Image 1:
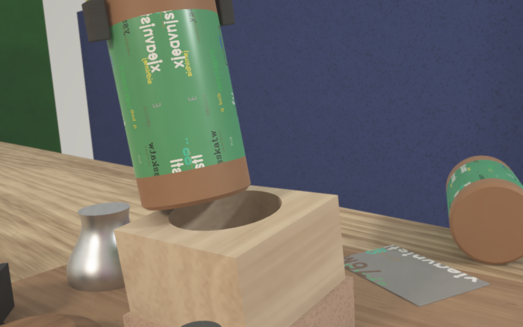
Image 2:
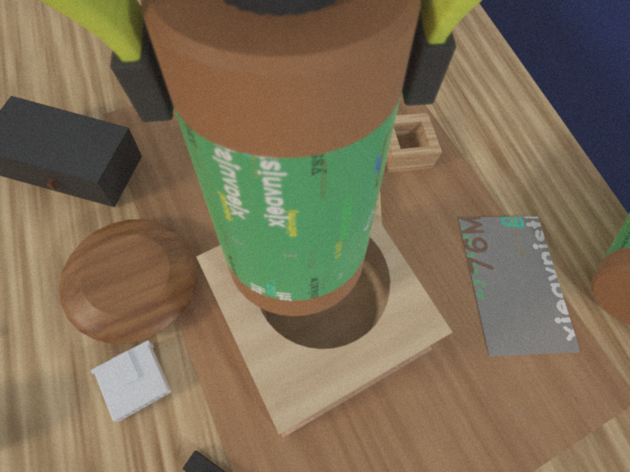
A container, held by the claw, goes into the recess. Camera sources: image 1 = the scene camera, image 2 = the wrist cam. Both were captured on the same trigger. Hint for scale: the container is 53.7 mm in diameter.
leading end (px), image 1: (197, 197)
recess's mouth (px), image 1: (225, 208)
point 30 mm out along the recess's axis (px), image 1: (216, 148)
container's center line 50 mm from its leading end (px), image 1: (176, 96)
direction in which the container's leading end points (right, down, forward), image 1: [0.19, 0.98, 0.07]
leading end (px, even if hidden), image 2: (296, 254)
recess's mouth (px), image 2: (322, 279)
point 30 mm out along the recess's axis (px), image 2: (324, 255)
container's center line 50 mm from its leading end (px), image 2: (291, 171)
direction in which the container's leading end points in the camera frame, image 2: [-0.01, 0.54, 0.84]
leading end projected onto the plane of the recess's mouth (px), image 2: (296, 259)
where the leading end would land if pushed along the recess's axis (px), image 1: (199, 209)
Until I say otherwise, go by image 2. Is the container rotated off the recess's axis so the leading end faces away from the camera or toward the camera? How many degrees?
toward, 11 deg
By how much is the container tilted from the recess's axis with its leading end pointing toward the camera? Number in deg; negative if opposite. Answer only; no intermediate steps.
11
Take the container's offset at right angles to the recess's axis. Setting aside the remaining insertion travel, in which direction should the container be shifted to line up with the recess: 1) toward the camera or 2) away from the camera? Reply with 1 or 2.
1
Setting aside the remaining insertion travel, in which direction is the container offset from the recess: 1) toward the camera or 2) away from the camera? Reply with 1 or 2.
2
